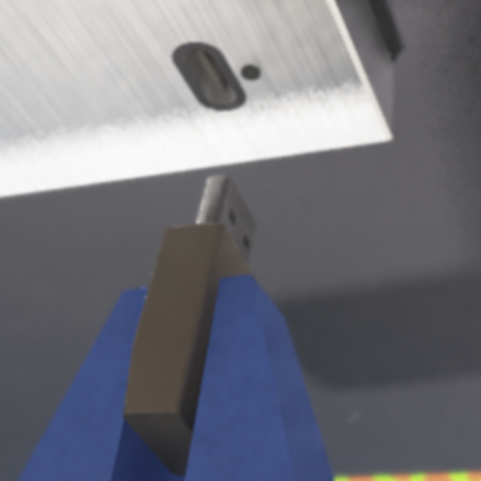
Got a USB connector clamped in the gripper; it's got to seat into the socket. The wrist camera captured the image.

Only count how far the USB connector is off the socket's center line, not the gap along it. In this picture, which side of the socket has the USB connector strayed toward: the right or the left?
It has strayed toward the right.
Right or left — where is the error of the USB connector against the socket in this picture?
Right
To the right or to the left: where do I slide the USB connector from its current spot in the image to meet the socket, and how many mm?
To the left, 3.4 mm
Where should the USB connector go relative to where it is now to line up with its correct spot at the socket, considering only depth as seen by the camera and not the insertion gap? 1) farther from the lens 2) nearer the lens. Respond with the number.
1
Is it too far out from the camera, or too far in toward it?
Too far in toward the camera, 2.1 mm.
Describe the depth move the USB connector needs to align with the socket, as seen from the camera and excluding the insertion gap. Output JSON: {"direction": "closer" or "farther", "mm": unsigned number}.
{"direction": "farther", "mm": 2.1}
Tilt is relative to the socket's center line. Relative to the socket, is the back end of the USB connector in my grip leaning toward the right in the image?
No
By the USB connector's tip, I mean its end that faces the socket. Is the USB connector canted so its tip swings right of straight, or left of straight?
Right
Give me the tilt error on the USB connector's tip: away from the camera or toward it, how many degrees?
Away from the camera, 5.6°
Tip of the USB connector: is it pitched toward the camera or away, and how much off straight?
Away, 5.6°
